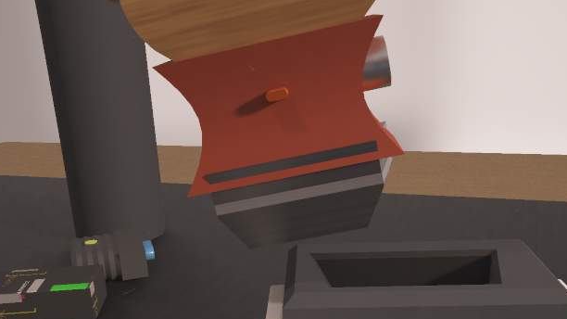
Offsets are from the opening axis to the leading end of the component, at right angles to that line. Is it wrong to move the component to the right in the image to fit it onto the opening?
No
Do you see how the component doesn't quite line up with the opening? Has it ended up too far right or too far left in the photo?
It's ended up too far left.
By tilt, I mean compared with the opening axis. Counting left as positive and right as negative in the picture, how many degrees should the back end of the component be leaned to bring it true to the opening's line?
-10°
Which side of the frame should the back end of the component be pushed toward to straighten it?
Right
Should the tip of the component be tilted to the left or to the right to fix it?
The tip should be tilted to the left.
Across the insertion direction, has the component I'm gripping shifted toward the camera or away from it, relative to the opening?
It has shifted toward the camera.
